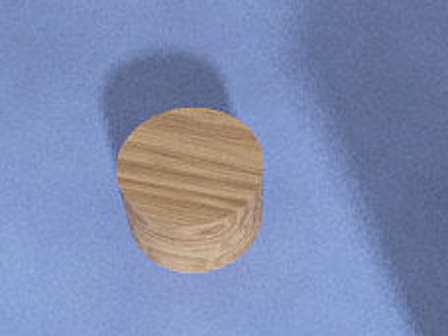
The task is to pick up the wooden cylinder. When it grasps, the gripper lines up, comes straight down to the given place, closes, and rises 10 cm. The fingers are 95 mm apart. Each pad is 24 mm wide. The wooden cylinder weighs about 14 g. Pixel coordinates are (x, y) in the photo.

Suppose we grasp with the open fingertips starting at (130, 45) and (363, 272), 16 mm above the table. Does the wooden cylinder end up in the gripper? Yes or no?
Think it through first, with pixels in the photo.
Way in: clear.
The fingers overlap it by 7 mm from their tips.
Width at the pads: 34 mm
Once gripped, the pads press on it about 10° from head-on.
Weight: about 14 g
Center of mass: (193, 189), 11 mm horizontally from the middle of where it's gripped
The pads can hold that.
Answer: Yes
